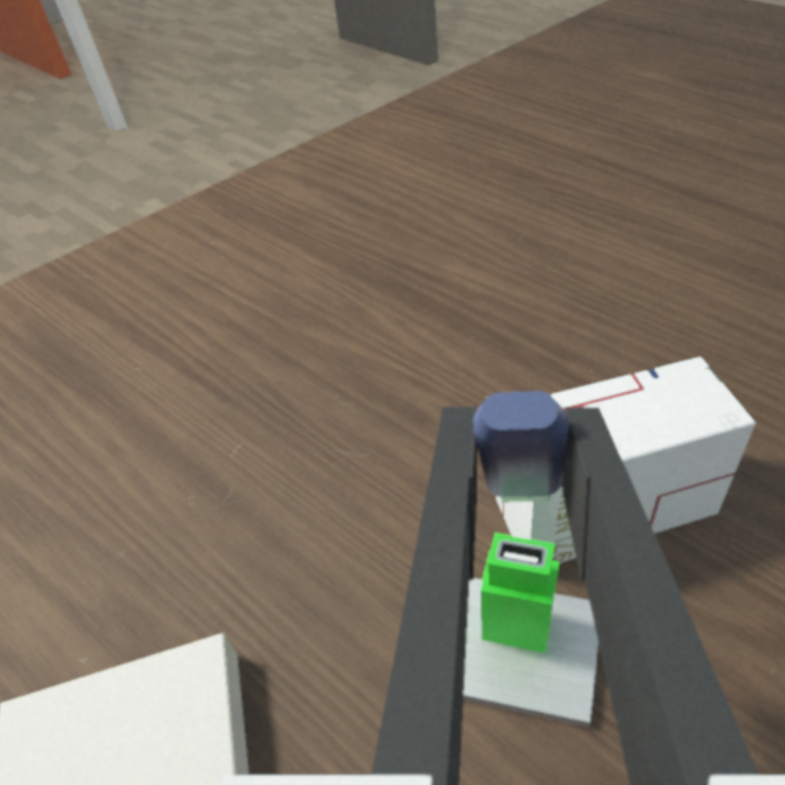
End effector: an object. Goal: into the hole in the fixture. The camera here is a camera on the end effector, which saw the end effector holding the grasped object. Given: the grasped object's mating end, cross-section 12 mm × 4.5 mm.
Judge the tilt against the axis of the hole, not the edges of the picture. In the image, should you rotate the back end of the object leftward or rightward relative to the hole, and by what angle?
Rightward, 2°
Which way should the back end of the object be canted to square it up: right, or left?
It should be canted right.
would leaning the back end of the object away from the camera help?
yes
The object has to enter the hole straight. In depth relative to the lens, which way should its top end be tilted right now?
Away from the lens
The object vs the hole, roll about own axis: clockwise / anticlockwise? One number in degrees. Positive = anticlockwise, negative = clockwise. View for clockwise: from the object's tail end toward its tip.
12
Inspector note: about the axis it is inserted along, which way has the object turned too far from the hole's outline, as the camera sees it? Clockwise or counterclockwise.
counterclockwise
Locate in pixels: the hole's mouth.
(521, 553)
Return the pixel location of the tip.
(524, 493)
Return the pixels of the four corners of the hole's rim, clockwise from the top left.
(502, 542), (543, 550), (541, 564), (499, 556)
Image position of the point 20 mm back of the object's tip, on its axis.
(523, 465)
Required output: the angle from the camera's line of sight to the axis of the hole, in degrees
31
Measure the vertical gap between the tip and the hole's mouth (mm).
34.2
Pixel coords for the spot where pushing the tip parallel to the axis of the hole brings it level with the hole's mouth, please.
(520, 564)
